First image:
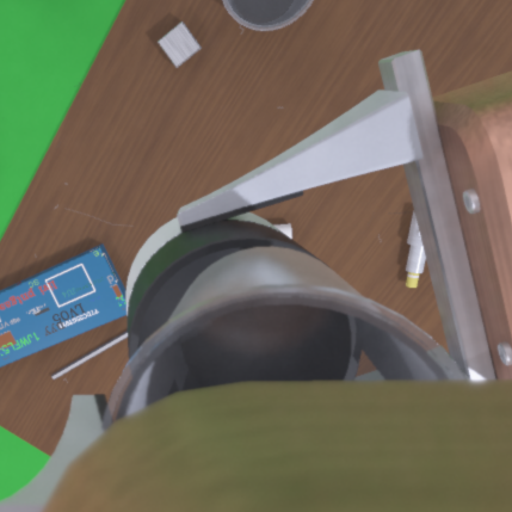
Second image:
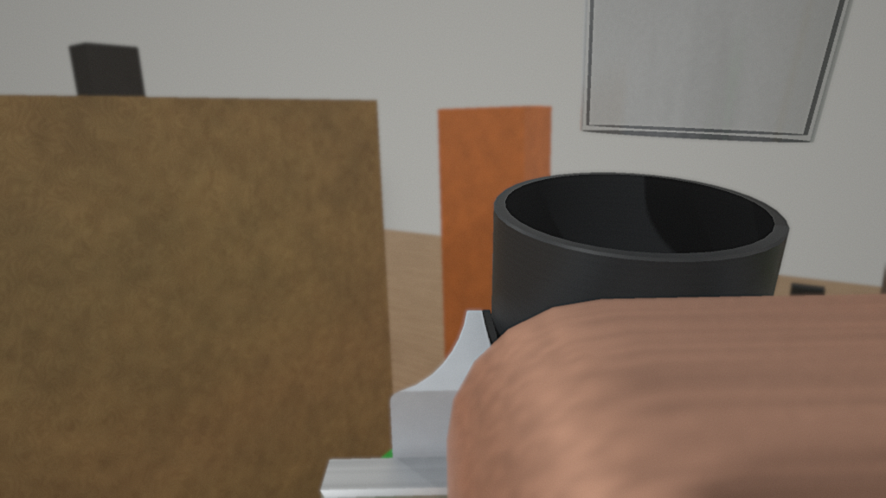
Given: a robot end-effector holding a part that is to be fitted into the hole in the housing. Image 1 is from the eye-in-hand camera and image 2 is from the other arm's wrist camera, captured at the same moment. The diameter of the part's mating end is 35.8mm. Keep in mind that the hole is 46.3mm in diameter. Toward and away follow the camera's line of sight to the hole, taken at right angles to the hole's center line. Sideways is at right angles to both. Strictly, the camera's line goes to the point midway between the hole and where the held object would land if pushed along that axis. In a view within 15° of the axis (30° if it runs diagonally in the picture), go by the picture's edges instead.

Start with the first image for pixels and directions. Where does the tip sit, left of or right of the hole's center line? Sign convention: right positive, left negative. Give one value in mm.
5.6
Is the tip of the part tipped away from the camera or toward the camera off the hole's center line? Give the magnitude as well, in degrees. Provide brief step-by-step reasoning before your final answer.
If it were straight, the part would be seen about 20° from end-on
It's seen about 16° from end-on
Its rear end leans 20 - 16 = 4° toward the camera, so its tip points away from the camera
Answer: Away, 4°
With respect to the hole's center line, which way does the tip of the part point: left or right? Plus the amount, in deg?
Right, 7°
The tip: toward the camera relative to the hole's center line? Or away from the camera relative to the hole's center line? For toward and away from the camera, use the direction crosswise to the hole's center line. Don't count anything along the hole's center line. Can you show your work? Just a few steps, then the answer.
The first image: tip at (265, 334), hole at (242, 350)
The second image: tip at (688, 135), hole at (630, 205)
Let g be the gap along the axis, d the offset away from the first image's camera, and s the offset to the right in the first image
s ≈ 5.6 mm
In the first image it looks -0.9 mm out along the axis: 0.34 g + 0.94 d - 0.04 s = -0.9
In the second image it looks 12.5 mm out along the axis: 0.96 g - 0.16 d - 0.24 s = 12.5
Solving: g = 13.5 mm, d = -5.6 mm
Answer: Toward
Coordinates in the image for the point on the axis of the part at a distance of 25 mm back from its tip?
(270, 373)
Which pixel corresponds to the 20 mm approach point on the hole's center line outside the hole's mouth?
(259, 380)
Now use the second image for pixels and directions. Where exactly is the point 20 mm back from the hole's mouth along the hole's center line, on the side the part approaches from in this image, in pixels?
(644, 93)
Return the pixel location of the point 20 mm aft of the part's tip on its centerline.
(706, 7)
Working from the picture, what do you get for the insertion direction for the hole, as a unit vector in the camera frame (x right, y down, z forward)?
[0.02, 0.93, 0.38]
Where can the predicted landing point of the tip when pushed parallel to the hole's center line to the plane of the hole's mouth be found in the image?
(676, 211)
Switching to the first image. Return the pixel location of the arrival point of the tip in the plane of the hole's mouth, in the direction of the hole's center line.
(253, 316)
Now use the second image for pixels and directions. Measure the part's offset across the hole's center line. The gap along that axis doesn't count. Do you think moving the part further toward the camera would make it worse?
Yes
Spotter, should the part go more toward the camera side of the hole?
No
